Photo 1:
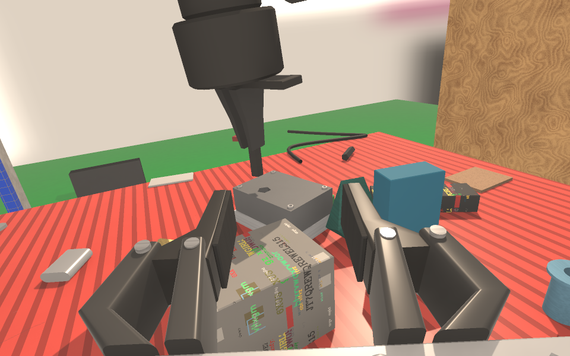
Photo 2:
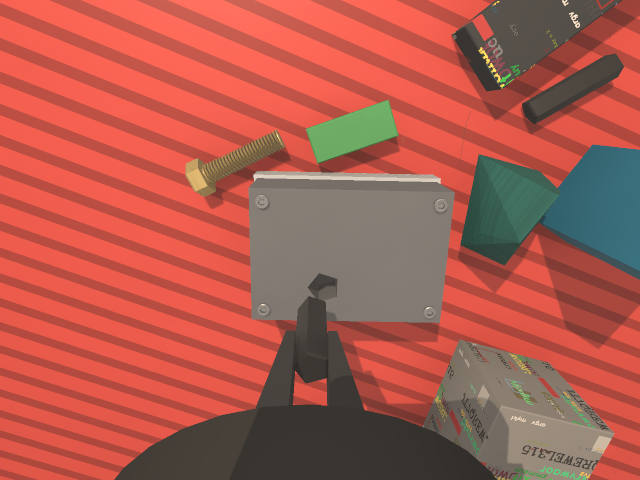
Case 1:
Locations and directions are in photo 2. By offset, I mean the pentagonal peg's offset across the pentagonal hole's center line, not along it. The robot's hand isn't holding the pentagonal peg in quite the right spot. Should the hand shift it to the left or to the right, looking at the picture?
It should shift it to the right.
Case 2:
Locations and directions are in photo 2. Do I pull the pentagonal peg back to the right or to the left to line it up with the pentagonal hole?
right
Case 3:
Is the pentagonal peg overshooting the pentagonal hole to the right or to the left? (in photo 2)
left
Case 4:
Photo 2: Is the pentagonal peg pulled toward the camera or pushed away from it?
pushed
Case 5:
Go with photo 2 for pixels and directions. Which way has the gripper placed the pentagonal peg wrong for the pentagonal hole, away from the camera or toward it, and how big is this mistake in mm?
Away from the camera, 2 mm.
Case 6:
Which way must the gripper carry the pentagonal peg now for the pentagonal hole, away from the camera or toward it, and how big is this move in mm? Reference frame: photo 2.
Toward the camera, 2 mm.
